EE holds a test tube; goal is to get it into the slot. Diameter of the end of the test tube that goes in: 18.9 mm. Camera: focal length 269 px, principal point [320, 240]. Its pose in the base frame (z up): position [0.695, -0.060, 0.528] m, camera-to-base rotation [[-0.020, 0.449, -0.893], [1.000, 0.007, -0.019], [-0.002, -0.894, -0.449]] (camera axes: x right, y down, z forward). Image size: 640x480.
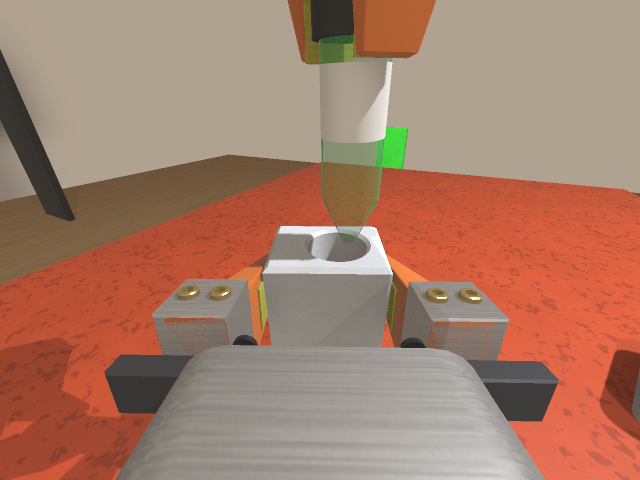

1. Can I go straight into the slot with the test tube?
No. Tilt the test tube's rear end 2° away from the camera, pivoting on its tip. Move the test tube 4.1 mm left and 2.3 mm away from the camera. Then slide it straight in.

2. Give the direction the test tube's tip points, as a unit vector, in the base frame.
[-0.08, 0.02, -1.00]

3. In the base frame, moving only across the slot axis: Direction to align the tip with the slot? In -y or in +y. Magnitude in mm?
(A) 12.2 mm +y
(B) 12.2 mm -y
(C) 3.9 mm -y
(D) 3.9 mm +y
C

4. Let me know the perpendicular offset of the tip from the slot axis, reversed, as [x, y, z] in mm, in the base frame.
[-2.6, -3.9, 0.1]
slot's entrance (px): [337, 243]
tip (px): [348, 240]
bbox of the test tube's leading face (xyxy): [342, 236, 355, 243]
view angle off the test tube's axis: 59°
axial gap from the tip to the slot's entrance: 3.0 mm
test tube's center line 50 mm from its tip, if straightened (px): [357, 83]
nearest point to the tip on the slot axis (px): [337, 236]
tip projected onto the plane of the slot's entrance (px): [348, 247]
